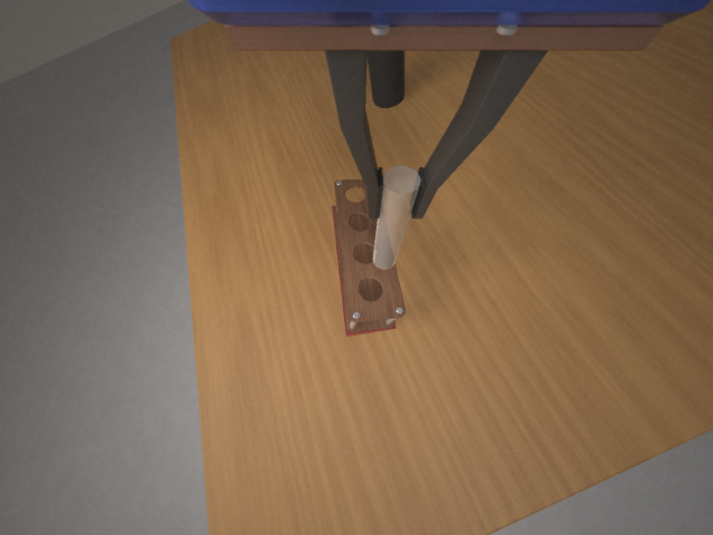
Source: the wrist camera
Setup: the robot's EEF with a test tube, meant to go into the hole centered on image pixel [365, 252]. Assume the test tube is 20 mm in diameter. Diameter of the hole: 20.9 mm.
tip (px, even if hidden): (384, 259)
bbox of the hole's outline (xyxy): [353, 243, 376, 263]
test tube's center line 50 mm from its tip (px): (391, 227)
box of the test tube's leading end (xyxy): [373, 250, 394, 269]
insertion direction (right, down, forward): [-0.10, 0.45, 0.89]
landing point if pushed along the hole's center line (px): (382, 263)
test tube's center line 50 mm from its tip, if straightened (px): (397, 228)

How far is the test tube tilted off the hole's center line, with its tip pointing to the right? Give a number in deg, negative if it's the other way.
5

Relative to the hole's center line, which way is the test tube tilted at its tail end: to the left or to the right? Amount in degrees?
left, 5 degrees

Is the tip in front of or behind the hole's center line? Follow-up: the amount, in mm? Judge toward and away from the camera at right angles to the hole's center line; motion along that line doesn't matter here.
in front, 4.5 mm
